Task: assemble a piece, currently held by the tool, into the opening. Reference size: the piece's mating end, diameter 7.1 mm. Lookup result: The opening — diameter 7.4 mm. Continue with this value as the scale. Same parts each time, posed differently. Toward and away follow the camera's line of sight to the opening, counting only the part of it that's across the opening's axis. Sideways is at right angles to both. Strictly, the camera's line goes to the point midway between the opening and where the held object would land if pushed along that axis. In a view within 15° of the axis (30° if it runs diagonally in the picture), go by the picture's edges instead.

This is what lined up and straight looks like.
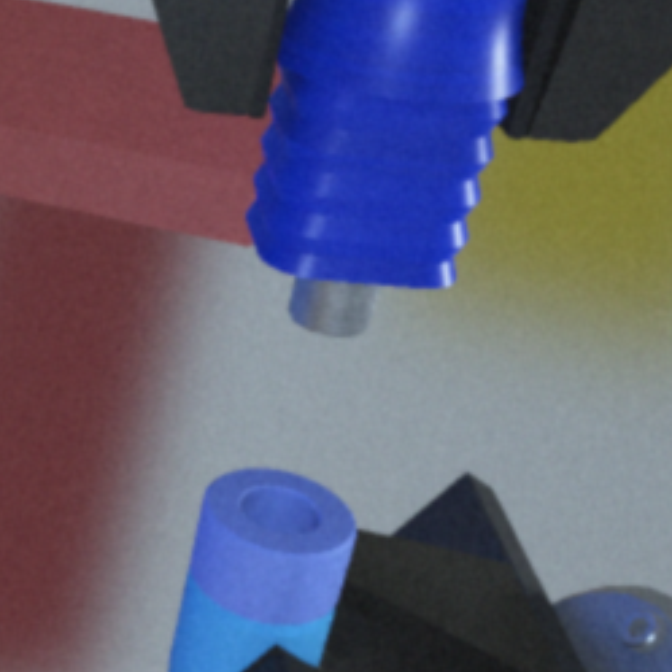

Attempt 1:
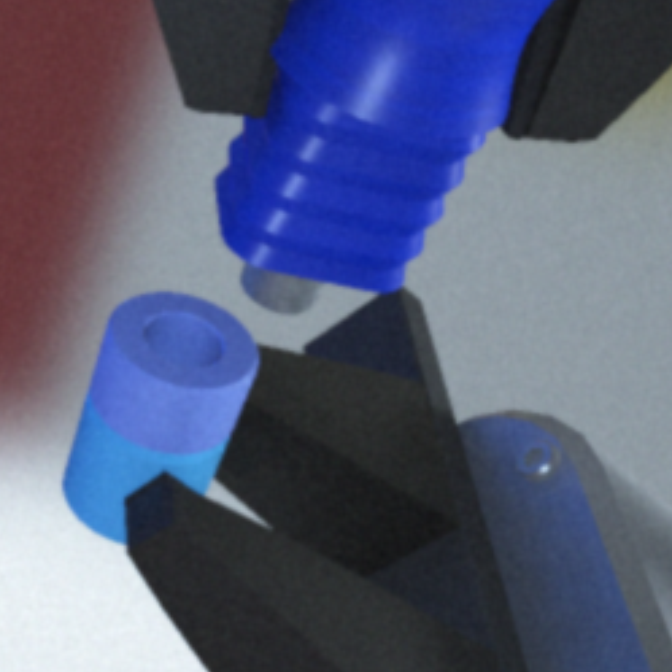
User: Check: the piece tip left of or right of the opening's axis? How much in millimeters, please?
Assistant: 6.3 mm right

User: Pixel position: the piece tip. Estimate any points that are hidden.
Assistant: (276, 290)

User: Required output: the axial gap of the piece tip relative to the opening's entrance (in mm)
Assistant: 7.2

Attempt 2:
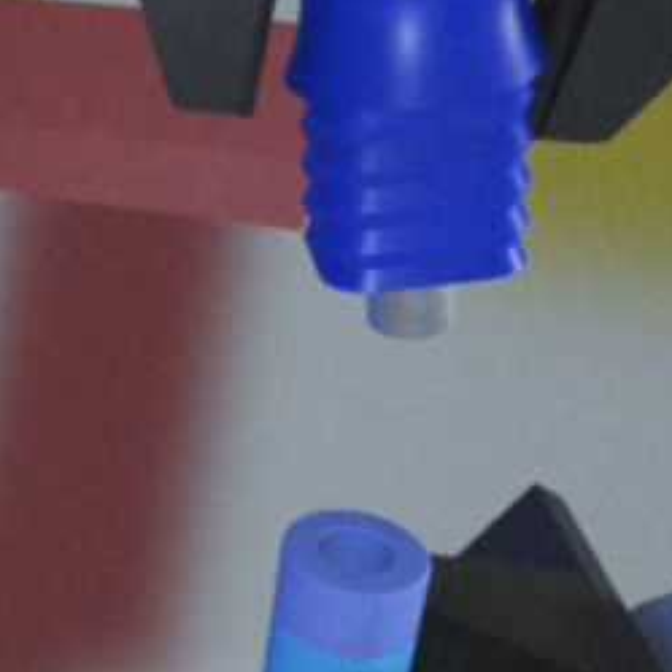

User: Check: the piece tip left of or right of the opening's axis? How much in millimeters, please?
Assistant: 0.9 mm right

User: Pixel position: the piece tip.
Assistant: (409, 319)

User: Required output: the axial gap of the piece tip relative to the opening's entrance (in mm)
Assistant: 29.4

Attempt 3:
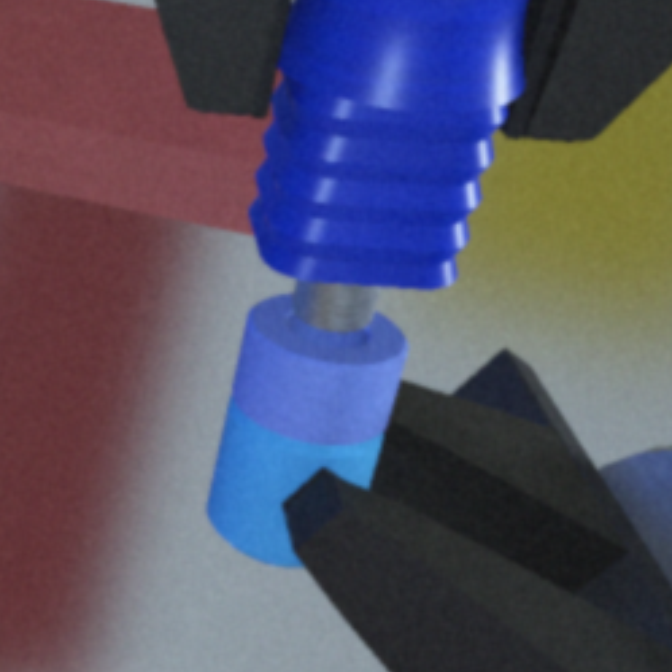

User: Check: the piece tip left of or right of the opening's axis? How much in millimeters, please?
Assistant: 0.0 mm

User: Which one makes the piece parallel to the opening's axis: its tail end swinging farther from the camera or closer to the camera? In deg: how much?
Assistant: 4 degrees farther

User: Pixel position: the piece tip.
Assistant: (330, 312)

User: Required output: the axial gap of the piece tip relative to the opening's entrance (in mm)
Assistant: 3.2

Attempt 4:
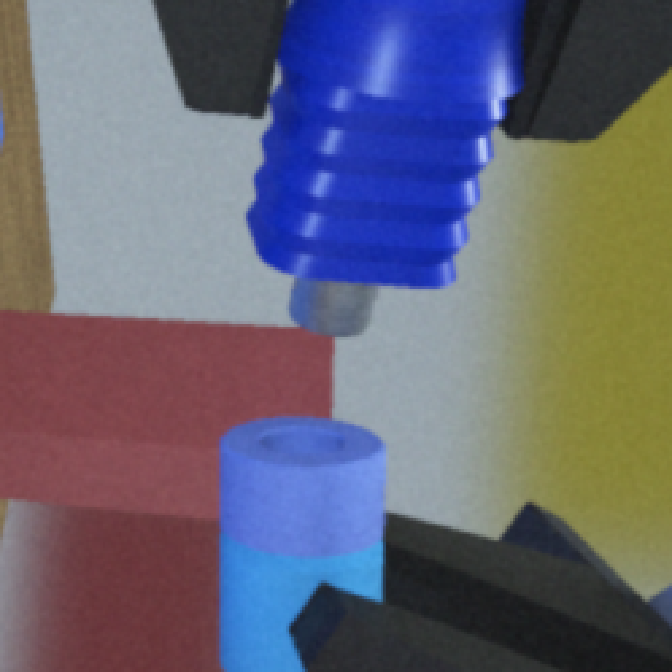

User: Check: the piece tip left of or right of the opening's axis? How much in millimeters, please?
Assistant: 2.1 mm right

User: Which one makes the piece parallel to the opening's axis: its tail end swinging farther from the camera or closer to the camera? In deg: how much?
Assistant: 13 degrees farther

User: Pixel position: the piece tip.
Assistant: (327, 318)

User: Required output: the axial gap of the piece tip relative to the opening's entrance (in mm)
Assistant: 11.4

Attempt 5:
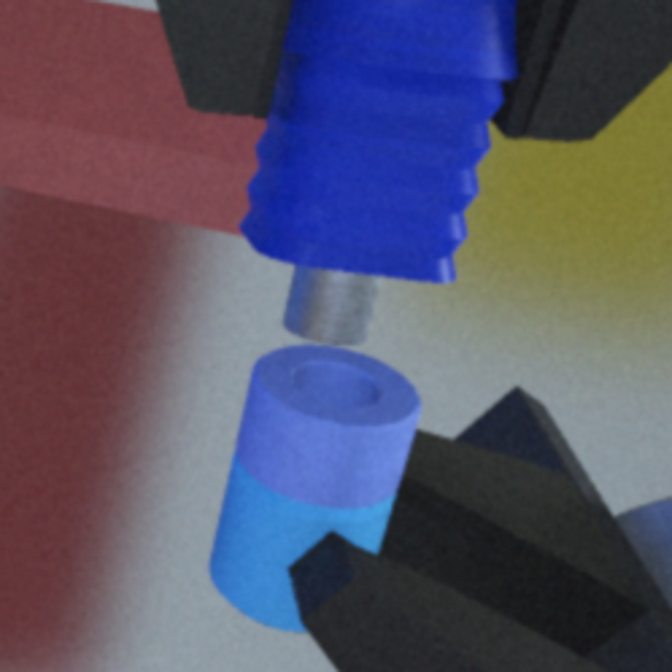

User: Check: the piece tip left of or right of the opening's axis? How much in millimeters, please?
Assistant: 2.1 mm left

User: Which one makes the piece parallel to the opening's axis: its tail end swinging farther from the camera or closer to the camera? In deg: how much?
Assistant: 11 degrees closer

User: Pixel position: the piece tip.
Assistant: (323, 332)

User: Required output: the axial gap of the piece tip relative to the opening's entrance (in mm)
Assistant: 5.1

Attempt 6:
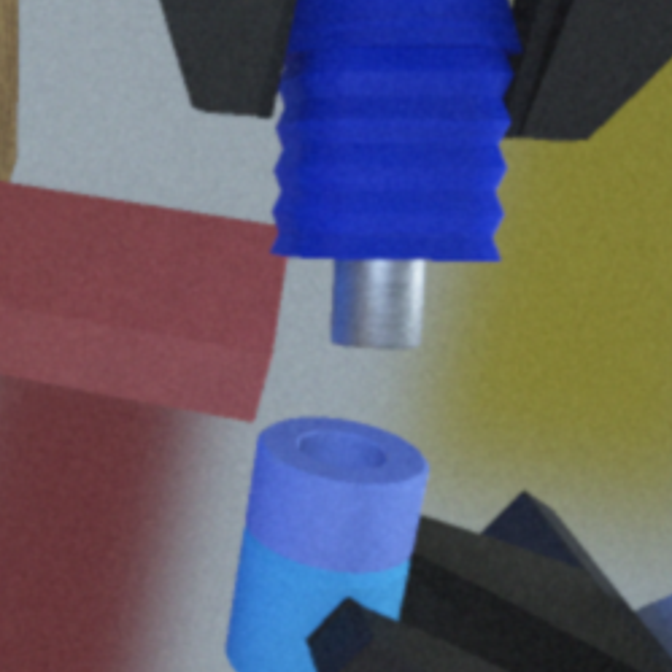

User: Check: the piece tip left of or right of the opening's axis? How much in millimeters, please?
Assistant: 1.0 mm right

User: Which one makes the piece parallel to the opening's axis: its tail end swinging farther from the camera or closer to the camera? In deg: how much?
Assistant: 13 degrees closer

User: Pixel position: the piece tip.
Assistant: (374, 344)

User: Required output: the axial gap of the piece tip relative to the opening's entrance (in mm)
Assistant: 11.2

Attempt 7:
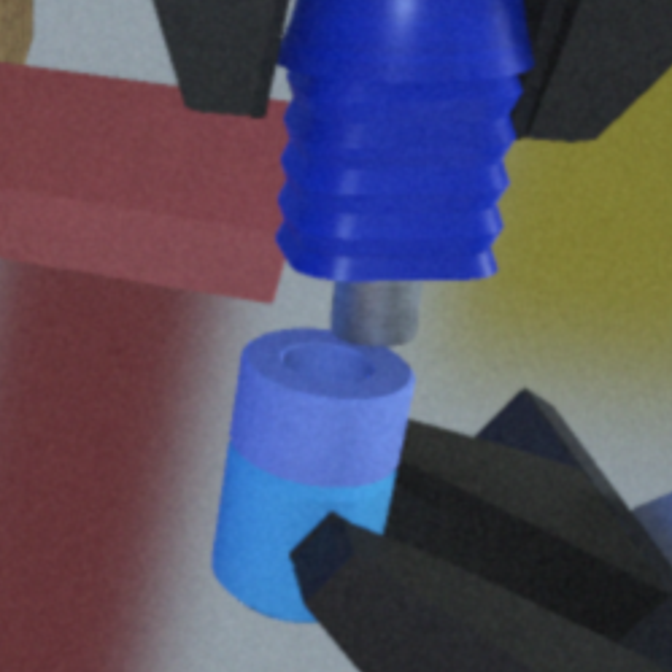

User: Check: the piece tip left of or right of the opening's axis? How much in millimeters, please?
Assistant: 3.2 mm right

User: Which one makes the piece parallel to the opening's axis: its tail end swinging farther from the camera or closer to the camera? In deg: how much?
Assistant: 3 degrees closer

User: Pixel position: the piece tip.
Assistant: (372, 332)

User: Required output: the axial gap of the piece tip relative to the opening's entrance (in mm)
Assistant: 2.5
